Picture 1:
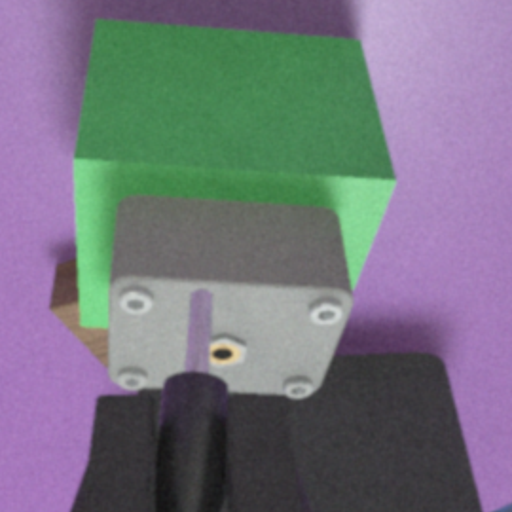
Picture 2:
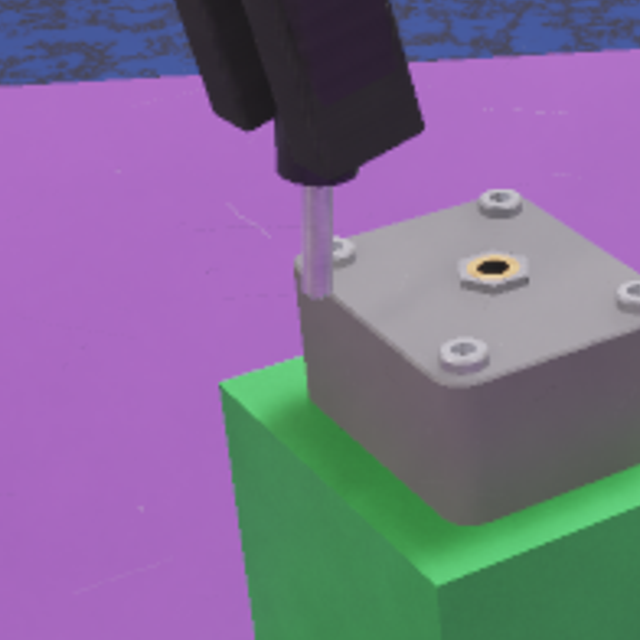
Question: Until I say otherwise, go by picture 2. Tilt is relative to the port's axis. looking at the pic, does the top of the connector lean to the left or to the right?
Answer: right
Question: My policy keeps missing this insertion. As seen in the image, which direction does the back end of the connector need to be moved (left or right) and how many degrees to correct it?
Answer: Left, 5 degrees
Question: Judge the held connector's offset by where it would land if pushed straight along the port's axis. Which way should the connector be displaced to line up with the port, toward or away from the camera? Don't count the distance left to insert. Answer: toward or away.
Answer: away
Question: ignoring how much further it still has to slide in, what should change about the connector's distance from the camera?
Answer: make it farther
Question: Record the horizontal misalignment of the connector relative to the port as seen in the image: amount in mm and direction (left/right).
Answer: 24.0 mm left
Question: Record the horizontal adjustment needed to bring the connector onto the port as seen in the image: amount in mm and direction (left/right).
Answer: 24.0 mm right
